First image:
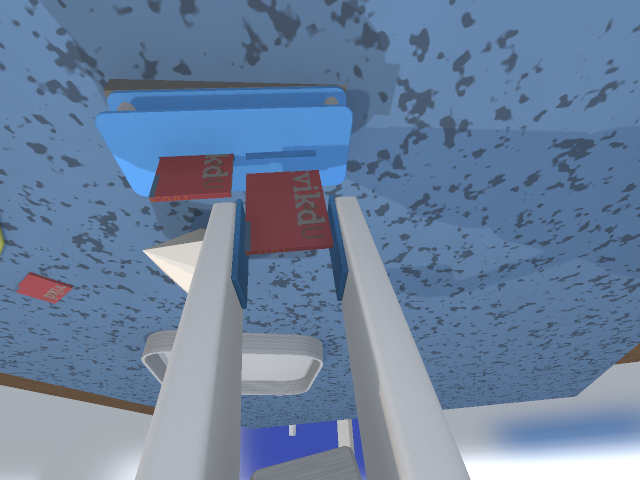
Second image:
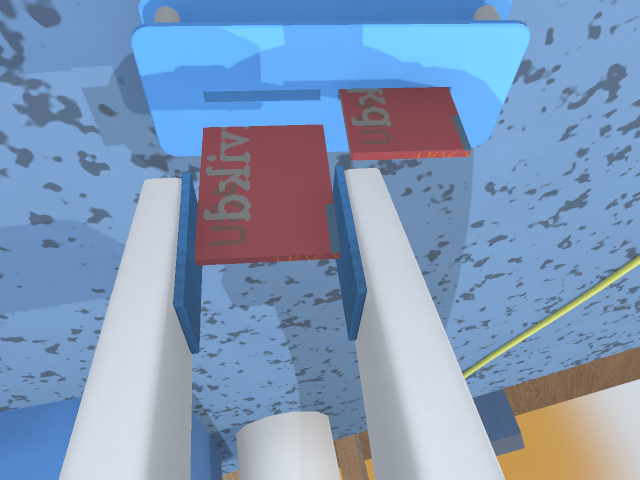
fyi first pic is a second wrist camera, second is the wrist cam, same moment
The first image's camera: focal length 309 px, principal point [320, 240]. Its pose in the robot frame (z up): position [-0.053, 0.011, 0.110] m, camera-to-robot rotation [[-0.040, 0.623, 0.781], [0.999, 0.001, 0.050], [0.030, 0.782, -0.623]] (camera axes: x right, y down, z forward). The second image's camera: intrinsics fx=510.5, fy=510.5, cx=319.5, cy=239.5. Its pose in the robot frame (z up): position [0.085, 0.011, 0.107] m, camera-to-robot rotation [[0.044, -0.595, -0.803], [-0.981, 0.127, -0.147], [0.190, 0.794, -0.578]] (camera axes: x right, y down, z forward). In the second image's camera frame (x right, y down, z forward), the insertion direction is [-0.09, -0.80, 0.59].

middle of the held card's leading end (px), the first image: [283, 173]
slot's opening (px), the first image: [281, 155]
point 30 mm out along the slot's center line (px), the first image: [287, 216]
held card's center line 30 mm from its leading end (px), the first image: [289, 244]
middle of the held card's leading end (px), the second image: [264, 129]
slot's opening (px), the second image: [262, 96]
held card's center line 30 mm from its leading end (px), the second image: [268, 249]
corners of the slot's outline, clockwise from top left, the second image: [203, 92], [320, 90], [319, 100], [205, 103]
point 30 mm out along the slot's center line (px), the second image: [266, 202]
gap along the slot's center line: 10 mm
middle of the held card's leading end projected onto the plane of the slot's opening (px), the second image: [262, 96]
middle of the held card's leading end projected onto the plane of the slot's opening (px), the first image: [281, 155]
